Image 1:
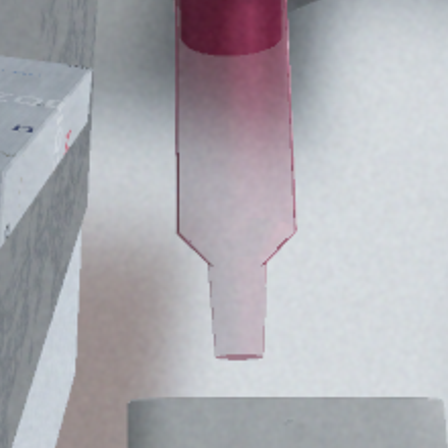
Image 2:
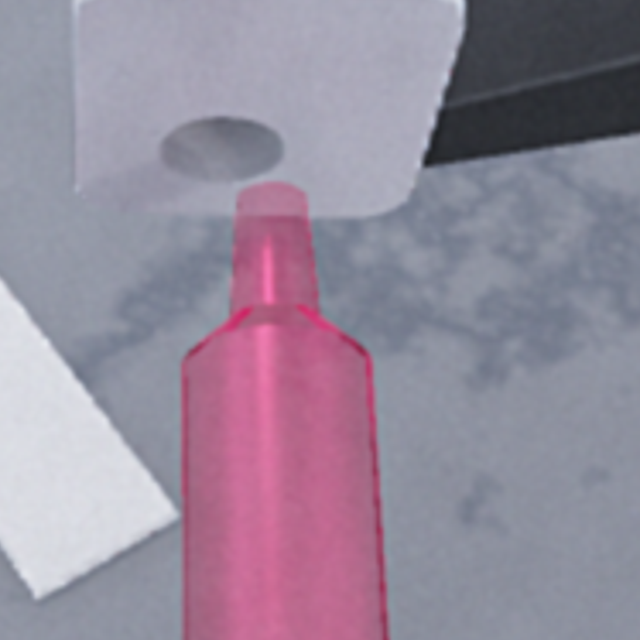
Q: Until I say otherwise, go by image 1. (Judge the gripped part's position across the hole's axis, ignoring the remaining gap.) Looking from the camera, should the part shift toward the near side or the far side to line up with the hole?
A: Far side

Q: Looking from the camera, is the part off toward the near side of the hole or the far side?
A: Near side

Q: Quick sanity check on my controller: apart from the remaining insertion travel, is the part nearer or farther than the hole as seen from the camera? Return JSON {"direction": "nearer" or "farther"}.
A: {"direction": "nearer"}

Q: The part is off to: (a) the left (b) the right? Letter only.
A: b

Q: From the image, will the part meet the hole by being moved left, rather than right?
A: Yes

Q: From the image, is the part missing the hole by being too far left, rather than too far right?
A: No
